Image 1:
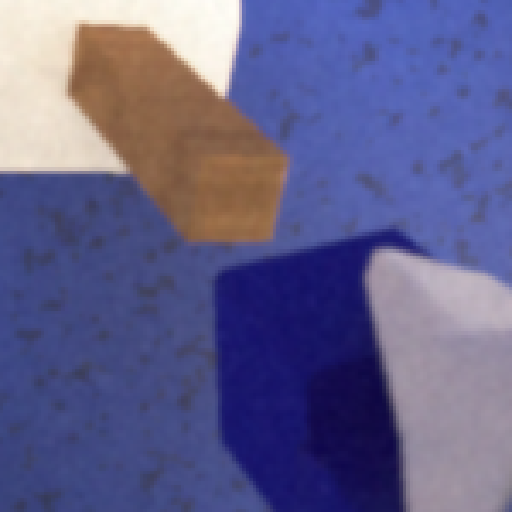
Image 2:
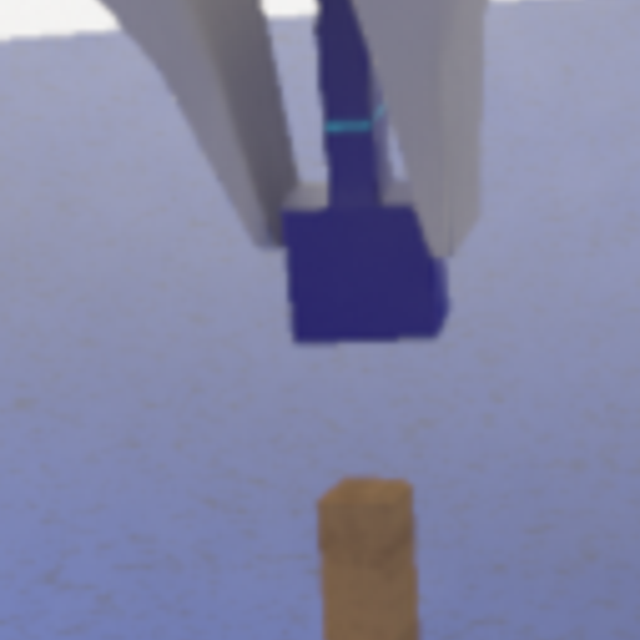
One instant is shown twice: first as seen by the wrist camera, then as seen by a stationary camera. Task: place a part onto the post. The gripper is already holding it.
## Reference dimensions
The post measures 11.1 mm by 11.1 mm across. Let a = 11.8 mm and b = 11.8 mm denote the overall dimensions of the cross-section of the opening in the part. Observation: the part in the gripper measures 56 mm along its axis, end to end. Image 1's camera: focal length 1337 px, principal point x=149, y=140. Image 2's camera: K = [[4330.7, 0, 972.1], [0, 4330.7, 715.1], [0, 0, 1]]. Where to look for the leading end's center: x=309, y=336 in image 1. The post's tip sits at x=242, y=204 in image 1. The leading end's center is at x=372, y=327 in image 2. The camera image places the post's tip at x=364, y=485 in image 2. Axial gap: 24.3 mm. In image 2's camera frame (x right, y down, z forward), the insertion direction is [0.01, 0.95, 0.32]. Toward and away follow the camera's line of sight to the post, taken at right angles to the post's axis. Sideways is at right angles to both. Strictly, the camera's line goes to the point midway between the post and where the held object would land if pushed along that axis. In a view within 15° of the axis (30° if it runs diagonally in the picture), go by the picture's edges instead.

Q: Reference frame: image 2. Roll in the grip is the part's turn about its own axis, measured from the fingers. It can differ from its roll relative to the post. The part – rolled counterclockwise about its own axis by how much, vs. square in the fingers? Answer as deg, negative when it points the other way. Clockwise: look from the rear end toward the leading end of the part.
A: 20.3
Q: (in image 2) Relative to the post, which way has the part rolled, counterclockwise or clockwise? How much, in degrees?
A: 12.6° counterclockwise
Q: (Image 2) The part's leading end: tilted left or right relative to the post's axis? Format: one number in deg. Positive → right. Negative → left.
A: 1.6
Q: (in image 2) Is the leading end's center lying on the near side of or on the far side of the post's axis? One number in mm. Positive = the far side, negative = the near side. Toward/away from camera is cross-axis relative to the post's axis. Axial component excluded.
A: -3.6
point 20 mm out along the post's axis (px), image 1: x=320, y=286
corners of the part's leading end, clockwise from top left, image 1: x=211, y=269, x=401, y=223, x=397, y=397, x=218, y=449
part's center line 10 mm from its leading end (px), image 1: x=358, y=387
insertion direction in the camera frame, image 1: [-0.34, -0.39, 0.85]
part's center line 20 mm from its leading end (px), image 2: x=361, y=189
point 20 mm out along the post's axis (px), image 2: x=357, y=351
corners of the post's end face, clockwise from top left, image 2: x=326, y=491, x=345, y=475, x=402, y=478, x=383, y=494
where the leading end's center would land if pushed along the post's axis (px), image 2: x=380, y=491
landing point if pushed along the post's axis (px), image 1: x=216, y=230
